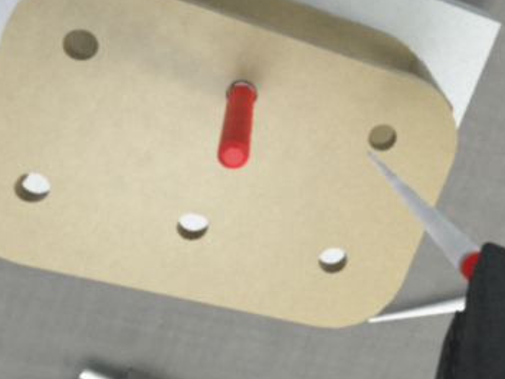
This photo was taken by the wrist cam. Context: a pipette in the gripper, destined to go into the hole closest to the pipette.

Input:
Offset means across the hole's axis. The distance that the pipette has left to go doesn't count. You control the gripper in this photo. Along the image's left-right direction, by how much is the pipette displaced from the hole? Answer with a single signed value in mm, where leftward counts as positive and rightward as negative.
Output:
+3.7 mm

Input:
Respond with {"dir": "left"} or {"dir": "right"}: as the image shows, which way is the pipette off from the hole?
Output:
{"dir": "left"}

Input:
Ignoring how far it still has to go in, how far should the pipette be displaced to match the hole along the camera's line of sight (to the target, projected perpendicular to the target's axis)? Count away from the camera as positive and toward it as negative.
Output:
+2.3 mm

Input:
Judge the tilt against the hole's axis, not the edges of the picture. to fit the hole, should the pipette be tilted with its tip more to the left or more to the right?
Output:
right

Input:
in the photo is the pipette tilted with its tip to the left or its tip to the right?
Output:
left

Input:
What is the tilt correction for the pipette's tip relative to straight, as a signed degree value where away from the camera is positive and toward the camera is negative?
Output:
+12°

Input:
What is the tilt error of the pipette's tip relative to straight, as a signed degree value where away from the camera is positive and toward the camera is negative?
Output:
-12°

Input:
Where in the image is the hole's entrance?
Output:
(382, 137)

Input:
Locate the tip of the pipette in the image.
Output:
(368, 153)

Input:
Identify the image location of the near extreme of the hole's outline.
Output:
(378, 125)

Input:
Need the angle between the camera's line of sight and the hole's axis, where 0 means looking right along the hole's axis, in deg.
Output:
21

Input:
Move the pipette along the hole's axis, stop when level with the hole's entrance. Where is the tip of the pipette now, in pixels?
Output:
(363, 133)

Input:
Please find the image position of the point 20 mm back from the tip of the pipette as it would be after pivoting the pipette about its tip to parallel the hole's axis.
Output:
(380, 192)
